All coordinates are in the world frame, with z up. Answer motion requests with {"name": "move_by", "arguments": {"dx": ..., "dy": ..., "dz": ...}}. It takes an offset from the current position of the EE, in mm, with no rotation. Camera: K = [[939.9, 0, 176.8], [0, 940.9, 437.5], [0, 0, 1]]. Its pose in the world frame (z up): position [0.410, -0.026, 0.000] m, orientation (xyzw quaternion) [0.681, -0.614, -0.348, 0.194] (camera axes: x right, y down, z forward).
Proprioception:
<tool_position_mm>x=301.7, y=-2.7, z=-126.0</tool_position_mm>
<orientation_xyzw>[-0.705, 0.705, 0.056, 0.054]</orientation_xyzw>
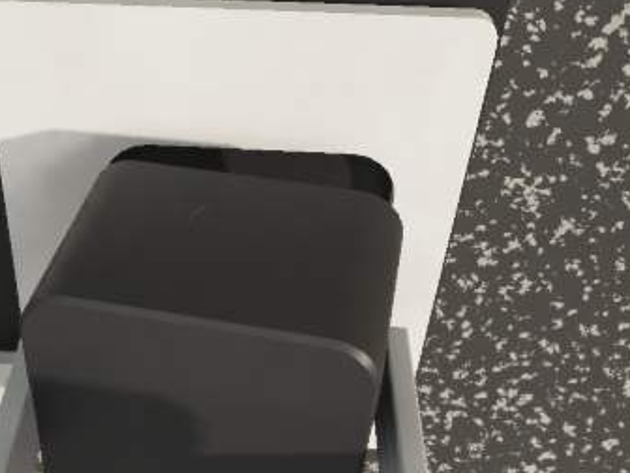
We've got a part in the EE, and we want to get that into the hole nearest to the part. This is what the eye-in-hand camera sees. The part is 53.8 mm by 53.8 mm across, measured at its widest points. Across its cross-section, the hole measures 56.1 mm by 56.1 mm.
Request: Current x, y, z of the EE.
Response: x=301.7, y=-2.7, z=-126.0
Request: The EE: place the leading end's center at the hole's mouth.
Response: {"name": "move_by", "arguments": {"dx": -8.3, "dy": 2.9, "dz": -19.9}}
